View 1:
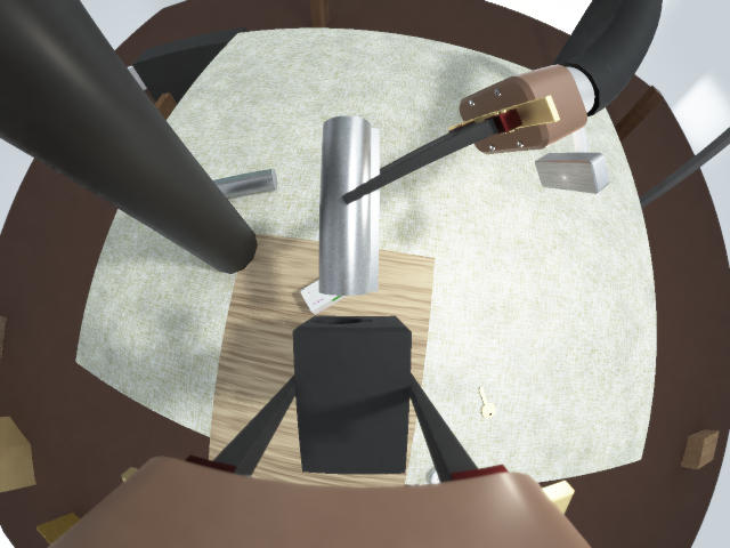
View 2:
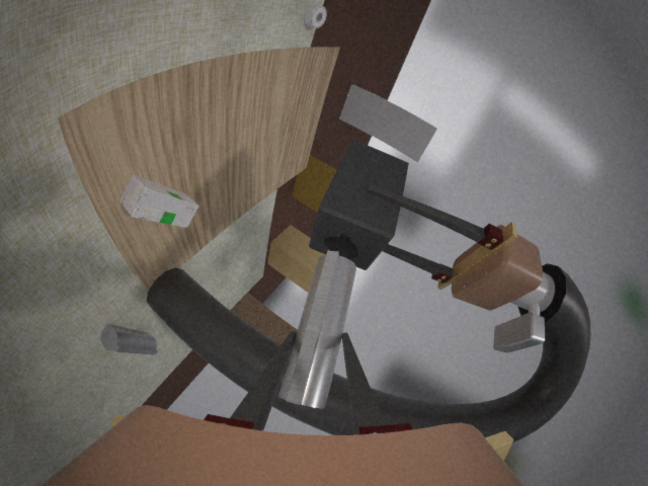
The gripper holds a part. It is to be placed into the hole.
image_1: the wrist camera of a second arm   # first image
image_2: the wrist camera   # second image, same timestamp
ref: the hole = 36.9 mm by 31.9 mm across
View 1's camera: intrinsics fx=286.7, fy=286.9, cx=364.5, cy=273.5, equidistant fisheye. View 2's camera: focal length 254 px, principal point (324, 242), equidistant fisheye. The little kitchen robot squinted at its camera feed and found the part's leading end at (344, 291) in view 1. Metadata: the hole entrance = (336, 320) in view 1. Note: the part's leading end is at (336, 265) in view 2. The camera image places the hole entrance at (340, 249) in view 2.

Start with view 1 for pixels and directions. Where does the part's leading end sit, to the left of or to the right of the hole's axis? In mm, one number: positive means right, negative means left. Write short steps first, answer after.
Tip at (344, 291), hole at (336, 320)
Gap along the axis ≈ 17.8 mm
Pushed straight in, it lands at (344, 320)
Its miss has a component of 7.8 px right
Scale that way ≈ 1.61 px/mm
Offset = 7.8 / 1.61 = 4.8 mm
Answer: 4.8
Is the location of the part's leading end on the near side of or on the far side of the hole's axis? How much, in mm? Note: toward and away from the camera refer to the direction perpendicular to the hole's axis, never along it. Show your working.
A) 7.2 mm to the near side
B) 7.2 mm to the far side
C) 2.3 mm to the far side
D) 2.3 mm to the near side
View 1: tip at (344, 291), hole at (336, 320)
View 2: tip at (336, 265), hole at (340, 249)
Let g be the gap along the axis, d the offset away from view 1's camera, and s the offset to the right in view 1
s ≈ 4.9 mm
In view 1 it looks 17.4 mm out along the axis: 0.99 g + 0.13 d = 17.4
In view 2 it looks 2.2 mm across the axis (right is positive): -1.0 d - 0.03 s = 2.2
Solving: g = 17.9 mm, d = -2.3 mm
Answer: D
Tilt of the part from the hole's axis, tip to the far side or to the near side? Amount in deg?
Far side, 6°
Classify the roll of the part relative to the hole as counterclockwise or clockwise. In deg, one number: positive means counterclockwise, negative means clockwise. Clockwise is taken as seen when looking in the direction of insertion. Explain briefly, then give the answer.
Across its tip, its midline runs from (315, 292) to (371, 290)
Matched to the hole, that would run from (315, 291) to (374, 292)
So it's rolled about 21° counterclockwise
Answer: 21
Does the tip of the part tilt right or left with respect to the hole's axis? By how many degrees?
0°
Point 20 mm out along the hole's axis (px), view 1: (336, 288)
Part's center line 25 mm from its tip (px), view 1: (344, 250)
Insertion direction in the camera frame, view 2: [0.33, -0.79, 0.52]
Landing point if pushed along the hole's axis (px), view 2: (343, 247)
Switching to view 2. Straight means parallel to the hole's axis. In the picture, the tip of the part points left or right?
left
